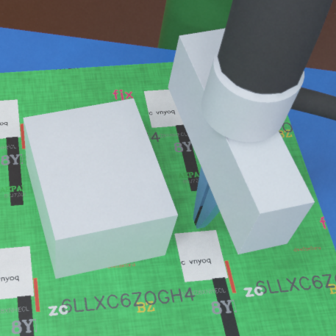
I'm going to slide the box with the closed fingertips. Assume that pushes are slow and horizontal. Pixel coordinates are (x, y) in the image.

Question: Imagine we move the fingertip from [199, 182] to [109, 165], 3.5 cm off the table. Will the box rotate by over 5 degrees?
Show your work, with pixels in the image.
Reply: In the image, it goes mostly left.
The center of mass is at [95, 187].
The push's line passes above the center of mass.
Pushing left, above the center of mass, turns it counterclockwise.
Answer: Yes
